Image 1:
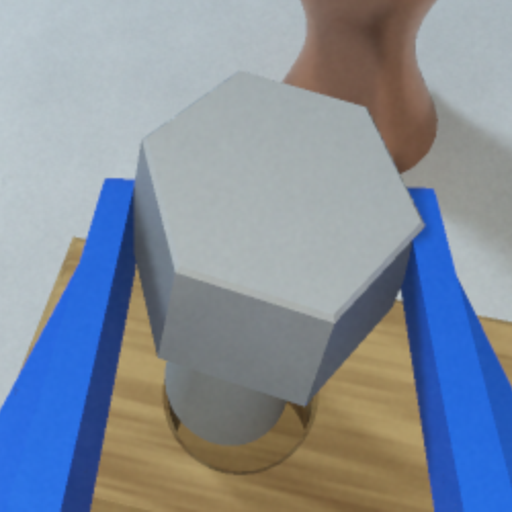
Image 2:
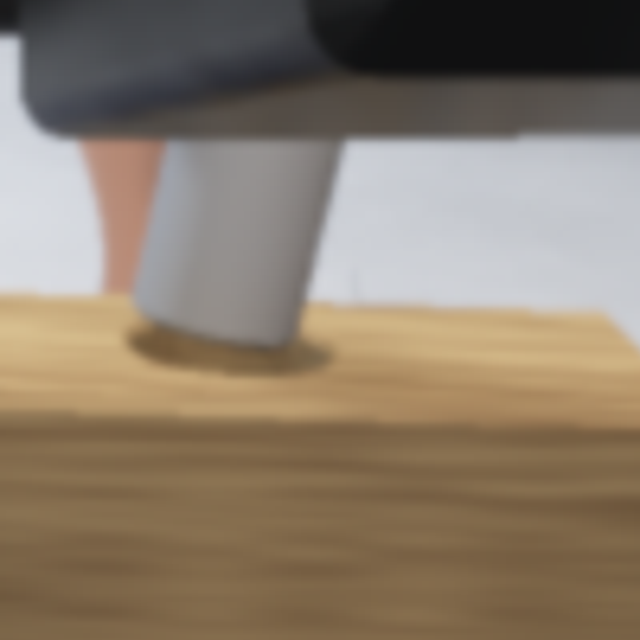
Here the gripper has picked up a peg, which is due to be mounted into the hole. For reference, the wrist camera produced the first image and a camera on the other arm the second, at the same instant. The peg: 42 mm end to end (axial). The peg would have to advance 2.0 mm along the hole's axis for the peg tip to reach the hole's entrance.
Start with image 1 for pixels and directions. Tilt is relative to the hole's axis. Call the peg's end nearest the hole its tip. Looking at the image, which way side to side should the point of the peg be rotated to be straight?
Right

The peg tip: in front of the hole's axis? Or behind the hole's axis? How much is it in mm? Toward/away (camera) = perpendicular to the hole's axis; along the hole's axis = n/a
0.1 mm in front

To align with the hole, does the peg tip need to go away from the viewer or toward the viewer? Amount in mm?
0.1 mm away
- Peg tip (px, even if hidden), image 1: (225, 381)
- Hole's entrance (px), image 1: (240, 388)
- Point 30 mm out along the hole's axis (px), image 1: (239, 249)
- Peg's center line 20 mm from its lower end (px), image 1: (250, 292)
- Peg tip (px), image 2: (212, 326)
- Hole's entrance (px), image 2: (229, 344)
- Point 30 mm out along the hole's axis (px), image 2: (252, 44)
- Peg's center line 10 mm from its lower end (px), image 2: (235, 228)
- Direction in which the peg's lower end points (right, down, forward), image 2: [-0.19, 0.95, 0.26]
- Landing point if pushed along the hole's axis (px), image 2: (210, 345)
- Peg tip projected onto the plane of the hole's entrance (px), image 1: (226, 389)
